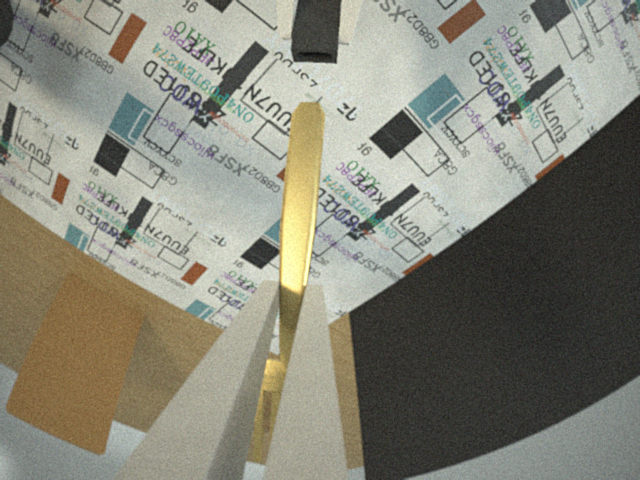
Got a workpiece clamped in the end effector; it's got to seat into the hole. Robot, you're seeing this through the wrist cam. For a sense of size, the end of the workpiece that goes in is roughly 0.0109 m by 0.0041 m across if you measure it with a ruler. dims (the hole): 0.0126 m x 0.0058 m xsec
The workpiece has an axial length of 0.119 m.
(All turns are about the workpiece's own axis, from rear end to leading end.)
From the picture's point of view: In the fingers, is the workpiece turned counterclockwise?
Yes
